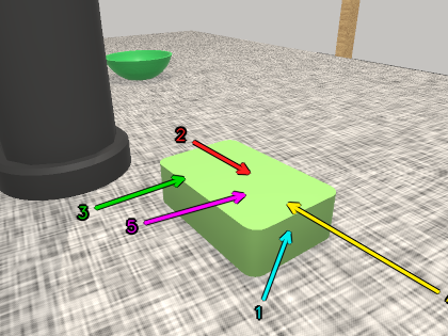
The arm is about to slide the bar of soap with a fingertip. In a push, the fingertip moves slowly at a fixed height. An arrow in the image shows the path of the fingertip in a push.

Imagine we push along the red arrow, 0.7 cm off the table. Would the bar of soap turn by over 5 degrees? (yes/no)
yes
